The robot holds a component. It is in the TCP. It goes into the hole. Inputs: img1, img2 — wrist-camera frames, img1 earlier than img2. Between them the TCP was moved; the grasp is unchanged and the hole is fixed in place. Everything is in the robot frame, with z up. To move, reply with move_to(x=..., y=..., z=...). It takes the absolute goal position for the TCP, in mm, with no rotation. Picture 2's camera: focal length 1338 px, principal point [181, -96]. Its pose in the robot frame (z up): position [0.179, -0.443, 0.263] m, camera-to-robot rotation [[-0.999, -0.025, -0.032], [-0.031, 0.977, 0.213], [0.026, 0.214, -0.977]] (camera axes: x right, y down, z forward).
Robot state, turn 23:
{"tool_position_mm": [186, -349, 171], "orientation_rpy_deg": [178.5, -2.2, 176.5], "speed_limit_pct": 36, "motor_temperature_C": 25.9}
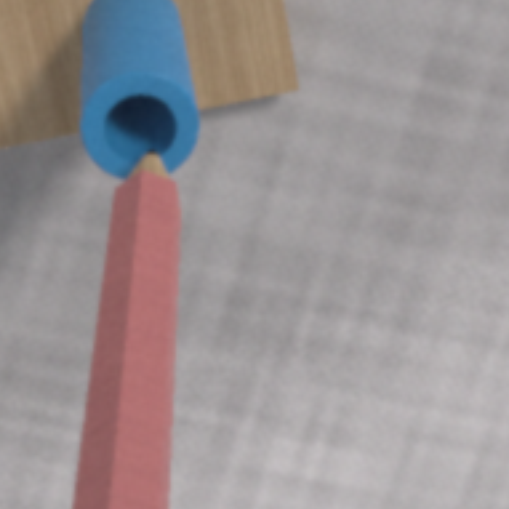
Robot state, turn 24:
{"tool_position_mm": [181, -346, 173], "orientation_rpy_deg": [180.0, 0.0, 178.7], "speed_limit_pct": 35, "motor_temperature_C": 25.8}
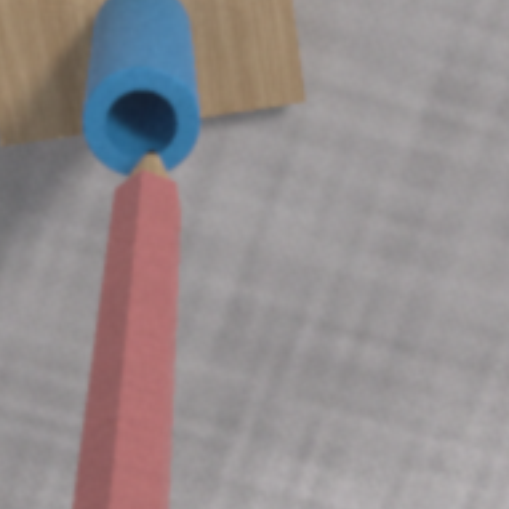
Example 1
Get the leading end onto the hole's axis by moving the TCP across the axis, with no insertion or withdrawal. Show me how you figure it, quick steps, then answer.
Now at [181, -346, 173]
Move by [2, -4, 0]
x: 181 + 2 = 183
y: -346 - 4 = -350
z: 173 + 0 = 173
=> move_to(x=183, y=-350, z=173)
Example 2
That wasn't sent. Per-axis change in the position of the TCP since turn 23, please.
[-5, 3, 2]
